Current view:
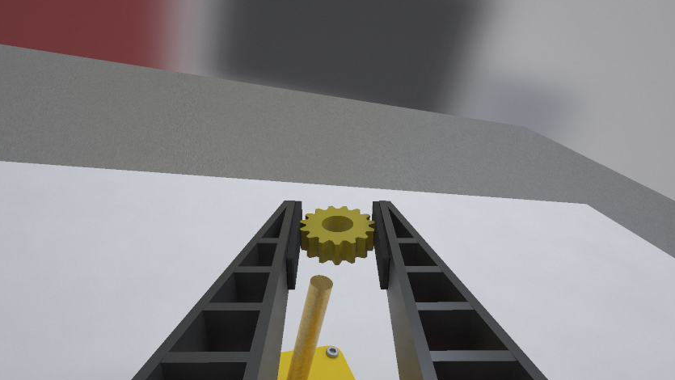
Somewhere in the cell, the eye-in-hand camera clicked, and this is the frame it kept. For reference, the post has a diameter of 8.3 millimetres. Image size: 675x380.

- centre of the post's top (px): [321, 282]
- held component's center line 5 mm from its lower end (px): [337, 230]
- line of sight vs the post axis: 54°
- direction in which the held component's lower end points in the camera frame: [-0.01, 0.89, 0.45]
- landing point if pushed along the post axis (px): [327, 279]

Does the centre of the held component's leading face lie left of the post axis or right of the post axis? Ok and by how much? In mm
1.9 mm right

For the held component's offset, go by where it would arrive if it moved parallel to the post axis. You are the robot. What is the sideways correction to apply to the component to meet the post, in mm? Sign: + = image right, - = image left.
-1.9 mm

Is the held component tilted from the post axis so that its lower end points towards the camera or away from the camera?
away

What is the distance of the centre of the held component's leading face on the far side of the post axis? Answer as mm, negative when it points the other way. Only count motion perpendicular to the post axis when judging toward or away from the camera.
2.9
